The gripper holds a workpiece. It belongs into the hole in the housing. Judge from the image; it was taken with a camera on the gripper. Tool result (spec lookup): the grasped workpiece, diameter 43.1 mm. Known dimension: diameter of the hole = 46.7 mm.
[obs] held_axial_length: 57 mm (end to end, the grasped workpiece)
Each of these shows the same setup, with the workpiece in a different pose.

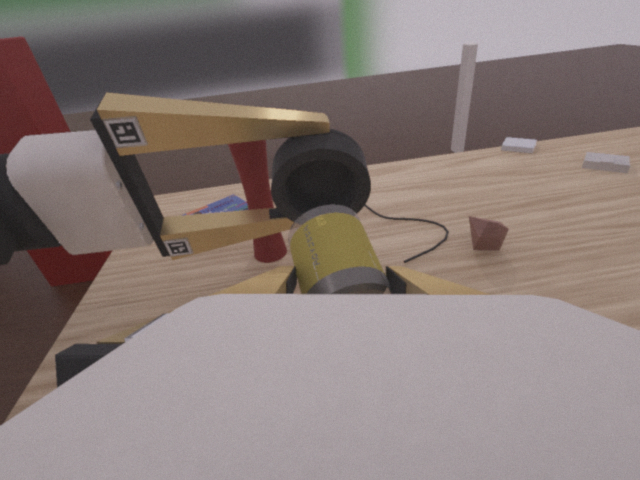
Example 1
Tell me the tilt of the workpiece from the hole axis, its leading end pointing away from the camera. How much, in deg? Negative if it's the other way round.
-1
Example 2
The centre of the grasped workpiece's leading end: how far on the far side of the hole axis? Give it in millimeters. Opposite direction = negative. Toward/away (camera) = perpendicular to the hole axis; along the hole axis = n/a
2.4

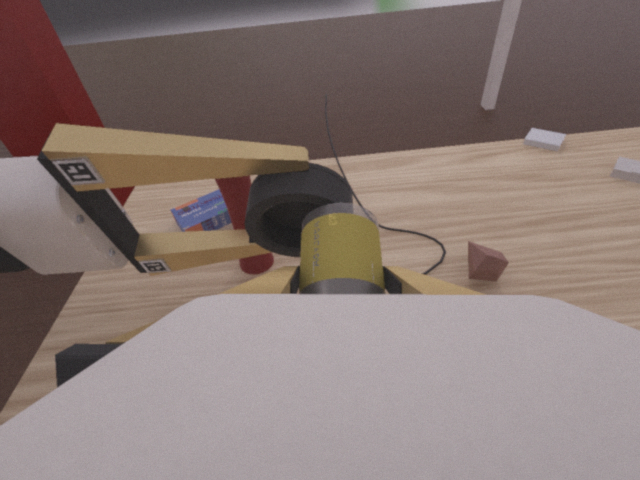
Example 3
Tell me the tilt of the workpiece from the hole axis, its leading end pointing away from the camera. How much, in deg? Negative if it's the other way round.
0
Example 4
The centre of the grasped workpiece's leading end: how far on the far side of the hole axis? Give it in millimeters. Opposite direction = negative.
-5.7

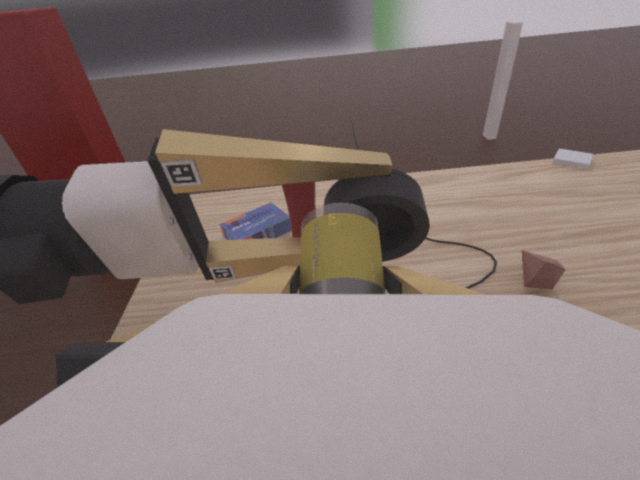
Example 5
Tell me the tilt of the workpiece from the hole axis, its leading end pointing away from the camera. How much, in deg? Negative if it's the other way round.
-5
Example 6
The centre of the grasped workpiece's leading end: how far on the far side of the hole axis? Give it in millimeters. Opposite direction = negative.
-15.6

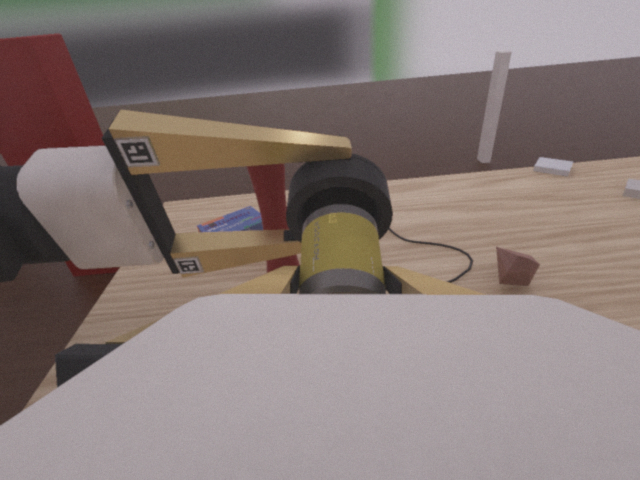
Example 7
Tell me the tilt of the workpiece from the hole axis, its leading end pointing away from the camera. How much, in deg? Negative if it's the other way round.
0
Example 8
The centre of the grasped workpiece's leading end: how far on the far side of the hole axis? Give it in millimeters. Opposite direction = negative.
0.0

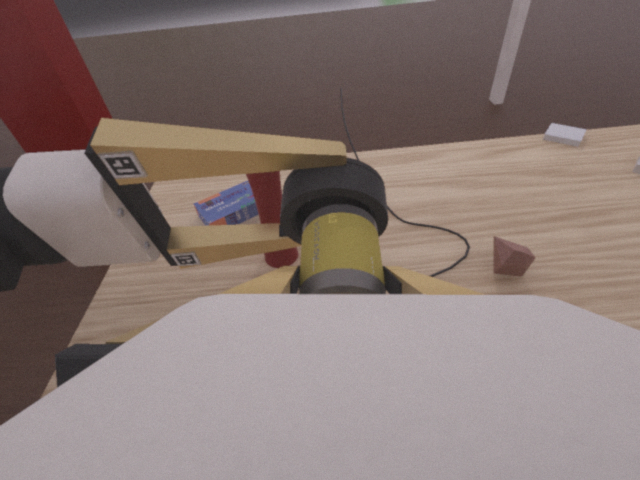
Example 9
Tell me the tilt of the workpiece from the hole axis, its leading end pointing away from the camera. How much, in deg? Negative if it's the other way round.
10
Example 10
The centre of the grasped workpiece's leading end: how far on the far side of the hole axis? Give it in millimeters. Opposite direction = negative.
-0.5

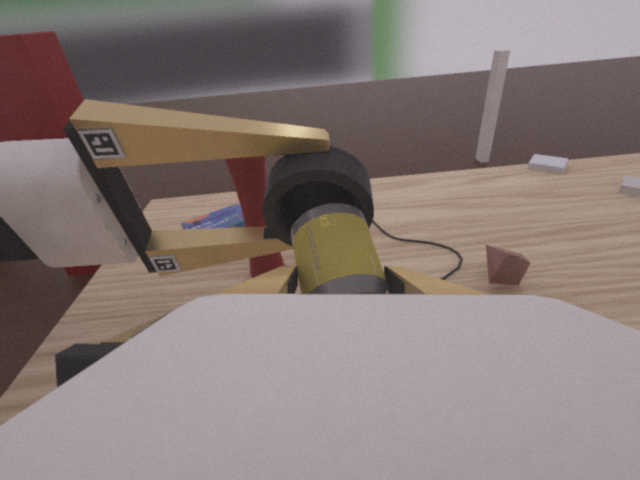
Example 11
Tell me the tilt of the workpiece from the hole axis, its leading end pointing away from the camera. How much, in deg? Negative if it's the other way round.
-7
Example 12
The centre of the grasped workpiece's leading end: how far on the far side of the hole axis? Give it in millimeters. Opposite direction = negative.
4.1

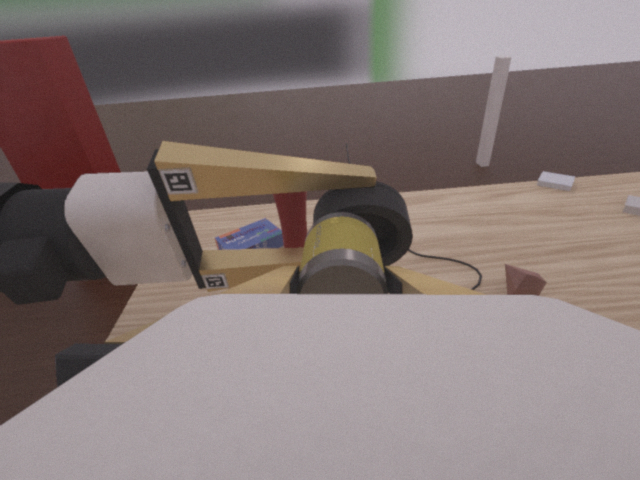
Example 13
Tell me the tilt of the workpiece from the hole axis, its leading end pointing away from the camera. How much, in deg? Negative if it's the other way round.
20
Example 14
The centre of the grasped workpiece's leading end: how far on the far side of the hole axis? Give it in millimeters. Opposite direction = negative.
-9.9
